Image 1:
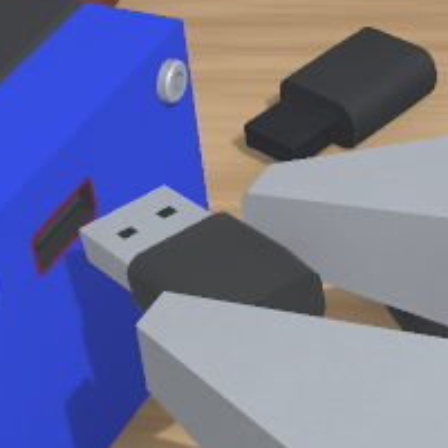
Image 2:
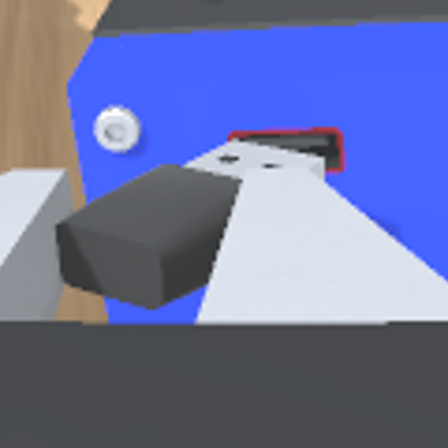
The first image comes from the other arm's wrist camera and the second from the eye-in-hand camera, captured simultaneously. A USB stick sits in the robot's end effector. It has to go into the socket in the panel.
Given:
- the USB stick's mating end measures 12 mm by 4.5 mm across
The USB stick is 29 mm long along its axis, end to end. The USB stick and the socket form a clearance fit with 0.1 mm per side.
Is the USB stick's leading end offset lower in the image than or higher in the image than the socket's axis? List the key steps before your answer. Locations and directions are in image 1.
Tip at (126, 222), socket at (65, 226)
Gap along the axis ≈ 9.0 mm
Pushed straight in, it lands at (61, 206)
Its miss has a component of 18.1 px up in the image
Scale that way ≈ 8.5 px/mm
Offset = 18.1 / 8.5 = 2.1 mm
So: higher
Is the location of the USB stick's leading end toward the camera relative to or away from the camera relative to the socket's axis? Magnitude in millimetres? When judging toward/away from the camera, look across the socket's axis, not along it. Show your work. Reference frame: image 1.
Image 1: tip at (126, 222), socket at (65, 226)
Image 2: tip at (278, 167), socket at (286, 152)
Let g be the gap along the axis, d the offset away from image 1's camera, and s the offset downward in image 1
s ≈ -2.1 mm
In image 1 it looks 6.7 mm out along the axis: 0.85 g + 0.52 d = 6.7
In image 2 it looks -0.5 mm across the axis (right is positive): 0.87 d - 0.48 s = -0.5
Solving: g = 8.9 mm, d = -1.7 mm
So: 1.7 mm toward
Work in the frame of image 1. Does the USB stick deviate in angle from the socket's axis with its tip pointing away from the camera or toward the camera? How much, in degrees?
25° away
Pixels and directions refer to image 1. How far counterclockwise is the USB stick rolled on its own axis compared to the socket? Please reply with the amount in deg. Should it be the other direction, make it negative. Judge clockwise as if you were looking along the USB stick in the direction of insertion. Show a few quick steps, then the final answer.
Across its tip, its midline runs from (82, 245) to (168, 200)
Matched to the socket, that would run from (82, 246) to (168, 199)
So it's rolled about 1° clockwise
So: -1
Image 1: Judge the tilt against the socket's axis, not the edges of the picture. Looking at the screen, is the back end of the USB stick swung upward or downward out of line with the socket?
downward
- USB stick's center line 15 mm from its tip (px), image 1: (196, 269)
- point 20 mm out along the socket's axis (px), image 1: (211, 263)
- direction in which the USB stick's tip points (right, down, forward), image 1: [-0.54, -0.46, 0.70]
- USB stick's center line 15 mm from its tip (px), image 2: (198, 213)
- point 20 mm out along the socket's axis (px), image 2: (269, 241)
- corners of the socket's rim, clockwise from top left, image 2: (231, 135), (337, 131), (340, 168), (236, 172)
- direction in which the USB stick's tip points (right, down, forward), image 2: [0.47, -0.28, 0.84]
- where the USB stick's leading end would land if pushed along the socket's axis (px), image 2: (285, 130)
